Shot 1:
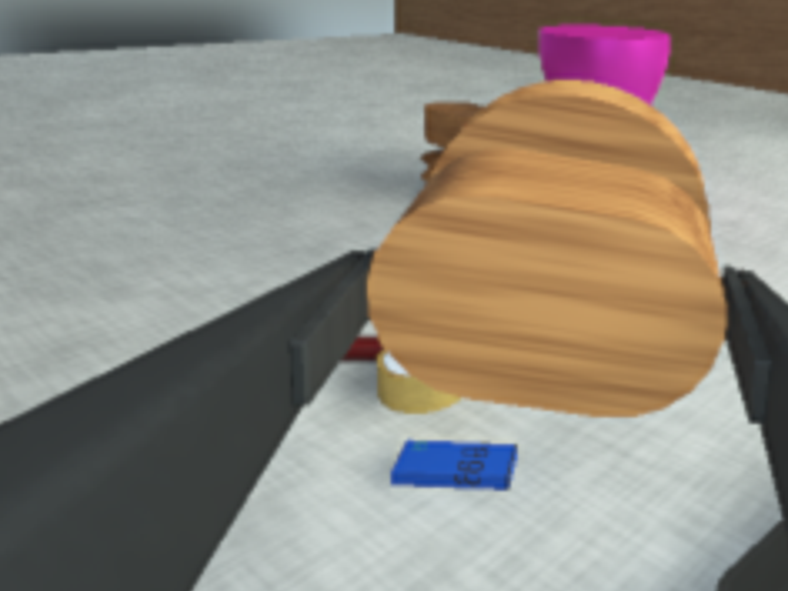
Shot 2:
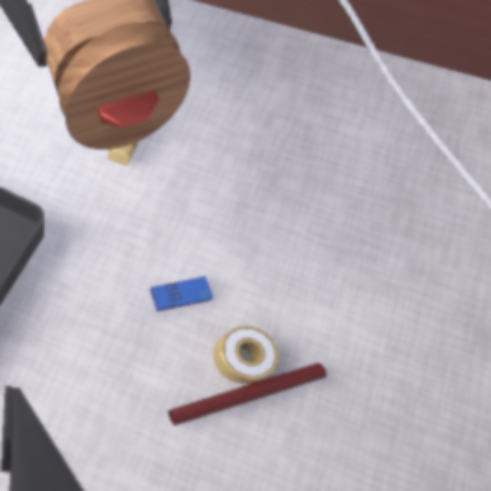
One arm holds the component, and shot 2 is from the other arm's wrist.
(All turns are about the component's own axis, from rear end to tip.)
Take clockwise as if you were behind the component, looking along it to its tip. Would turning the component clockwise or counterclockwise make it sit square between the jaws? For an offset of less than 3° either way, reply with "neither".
counterclockwise

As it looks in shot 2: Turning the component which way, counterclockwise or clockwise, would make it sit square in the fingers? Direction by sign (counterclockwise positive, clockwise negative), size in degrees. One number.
-6

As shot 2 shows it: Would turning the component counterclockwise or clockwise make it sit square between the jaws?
clockwise
